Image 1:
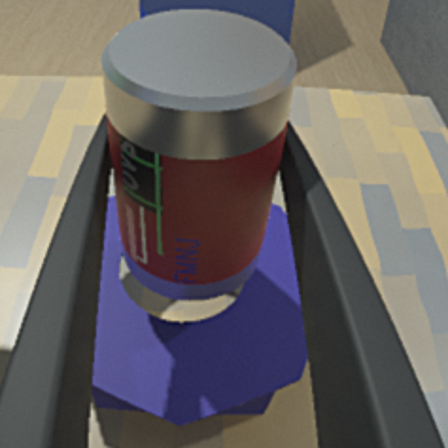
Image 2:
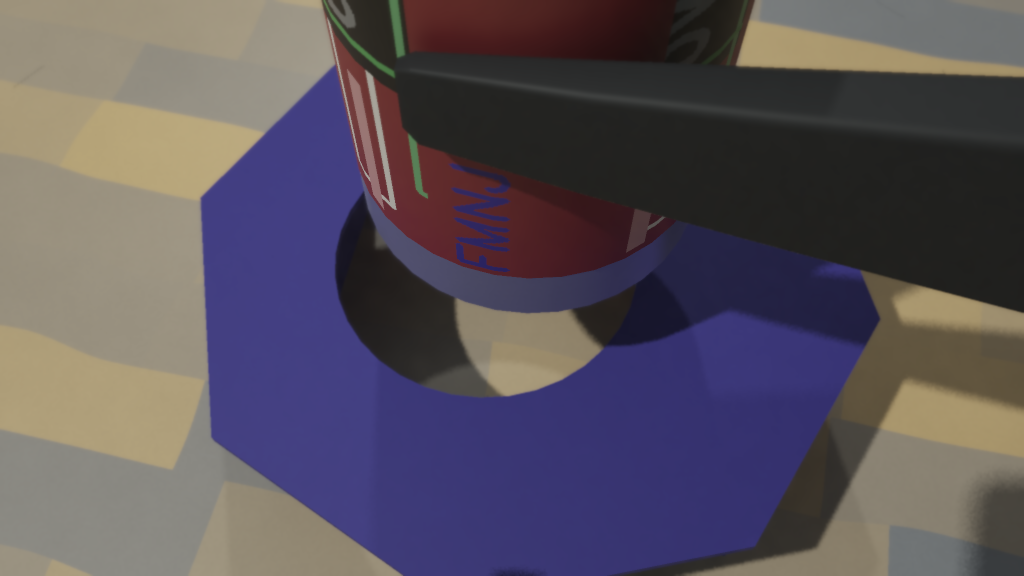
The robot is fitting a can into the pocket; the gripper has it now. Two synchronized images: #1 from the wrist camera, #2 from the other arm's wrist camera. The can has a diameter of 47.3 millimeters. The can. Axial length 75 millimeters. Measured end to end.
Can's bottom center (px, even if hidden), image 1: (191, 245)
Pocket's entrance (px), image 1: (182, 265)
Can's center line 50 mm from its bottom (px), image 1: (196, 129)
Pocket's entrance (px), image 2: (486, 257)
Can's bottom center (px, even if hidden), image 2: (530, 173)
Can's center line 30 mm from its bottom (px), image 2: (535, 23)
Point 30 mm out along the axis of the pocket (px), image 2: (482, 142)
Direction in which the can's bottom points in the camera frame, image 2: [-0.01, 0.49, 0.87]
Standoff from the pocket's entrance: 21 mm
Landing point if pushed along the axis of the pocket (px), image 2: (527, 249)
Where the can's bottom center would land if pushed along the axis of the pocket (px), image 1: (189, 279)
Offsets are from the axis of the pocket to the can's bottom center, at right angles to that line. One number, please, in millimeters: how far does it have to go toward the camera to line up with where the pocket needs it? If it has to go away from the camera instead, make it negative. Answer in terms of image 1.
-6 mm
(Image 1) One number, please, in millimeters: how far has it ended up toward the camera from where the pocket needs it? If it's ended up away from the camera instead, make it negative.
+6 mm
